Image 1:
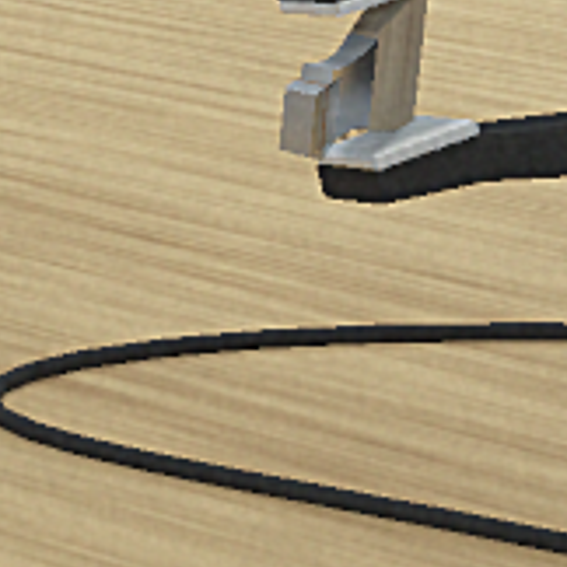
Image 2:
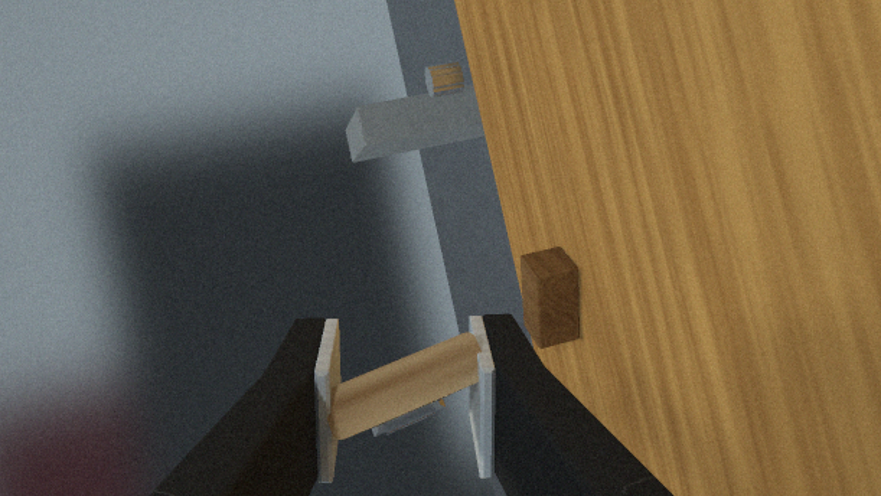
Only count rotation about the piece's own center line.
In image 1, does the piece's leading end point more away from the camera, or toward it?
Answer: Toward
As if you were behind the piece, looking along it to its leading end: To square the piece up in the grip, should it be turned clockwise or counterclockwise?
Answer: Clockwise
